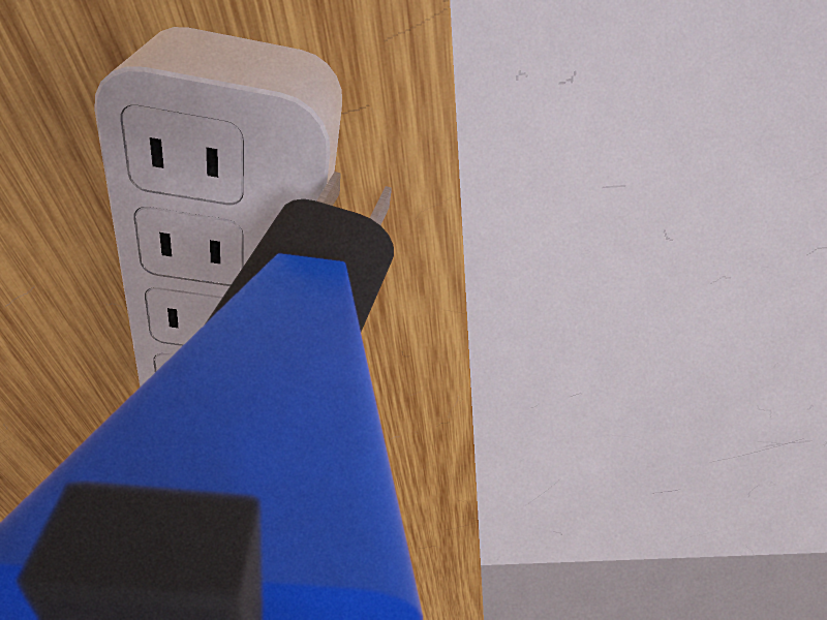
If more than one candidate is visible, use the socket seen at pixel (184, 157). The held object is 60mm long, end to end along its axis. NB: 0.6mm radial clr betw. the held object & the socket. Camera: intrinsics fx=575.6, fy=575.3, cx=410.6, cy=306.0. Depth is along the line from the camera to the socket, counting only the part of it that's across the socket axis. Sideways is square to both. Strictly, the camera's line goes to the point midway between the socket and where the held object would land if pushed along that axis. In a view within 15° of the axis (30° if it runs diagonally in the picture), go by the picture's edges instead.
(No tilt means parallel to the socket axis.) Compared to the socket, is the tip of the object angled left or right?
Right.
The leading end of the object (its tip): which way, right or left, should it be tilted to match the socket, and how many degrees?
Left, 10°
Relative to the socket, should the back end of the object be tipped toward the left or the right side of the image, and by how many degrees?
Toward the right side, 10 degrees
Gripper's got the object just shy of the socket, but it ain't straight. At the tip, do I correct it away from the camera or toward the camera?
Away
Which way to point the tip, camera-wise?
Away from the camera.
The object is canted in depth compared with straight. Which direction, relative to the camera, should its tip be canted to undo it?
Away from the camera
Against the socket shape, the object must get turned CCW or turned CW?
CW
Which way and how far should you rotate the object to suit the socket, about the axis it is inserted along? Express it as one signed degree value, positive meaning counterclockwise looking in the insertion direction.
-2°
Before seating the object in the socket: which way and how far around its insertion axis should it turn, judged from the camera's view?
clockwise 2°
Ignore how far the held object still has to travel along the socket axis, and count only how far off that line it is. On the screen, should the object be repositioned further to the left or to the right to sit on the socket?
It should be repositioned further to the left.
